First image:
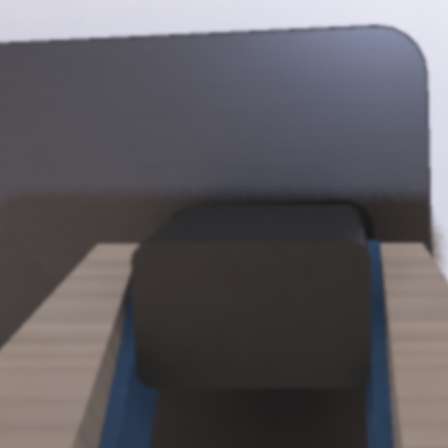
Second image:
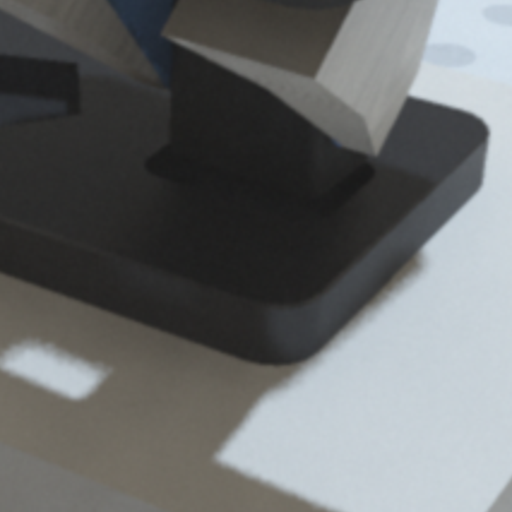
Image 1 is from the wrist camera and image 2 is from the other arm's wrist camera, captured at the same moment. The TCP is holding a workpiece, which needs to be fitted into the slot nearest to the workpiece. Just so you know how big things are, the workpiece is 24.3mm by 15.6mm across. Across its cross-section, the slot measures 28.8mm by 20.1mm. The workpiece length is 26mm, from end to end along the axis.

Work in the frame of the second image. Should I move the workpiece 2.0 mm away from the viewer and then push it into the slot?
Not yet. That move goes the wrong way. Turn the workpiece 3° anticlockwise, as seen from its tail end. Shift the workpiece 2.0 mm toward the viewer. Then push it straight in.
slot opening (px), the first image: (272, 274)
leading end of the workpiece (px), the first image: (270, 260)
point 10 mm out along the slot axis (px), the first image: (266, 293)
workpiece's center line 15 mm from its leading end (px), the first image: (261, 289)
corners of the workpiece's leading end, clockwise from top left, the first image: (179, 204), (359, 204), (358, 315), (183, 316)
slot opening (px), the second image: (259, 167)
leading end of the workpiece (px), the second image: (268, 153)
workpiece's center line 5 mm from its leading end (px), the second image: (269, 120)
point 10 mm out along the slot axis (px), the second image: (263, 101)
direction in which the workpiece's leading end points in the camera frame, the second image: [-0.01, 0.81, 0.58]
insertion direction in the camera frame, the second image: [-0.01, 0.81, 0.58]
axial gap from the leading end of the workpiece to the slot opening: 1.3 mm
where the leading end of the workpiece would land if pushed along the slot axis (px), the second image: (267, 161)
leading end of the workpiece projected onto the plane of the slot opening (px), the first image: (270, 258)
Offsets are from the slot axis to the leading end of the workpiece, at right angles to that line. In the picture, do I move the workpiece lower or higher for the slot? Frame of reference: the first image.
Move it lower in the picture.
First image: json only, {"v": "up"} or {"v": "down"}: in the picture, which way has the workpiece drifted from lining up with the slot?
{"v": "up"}
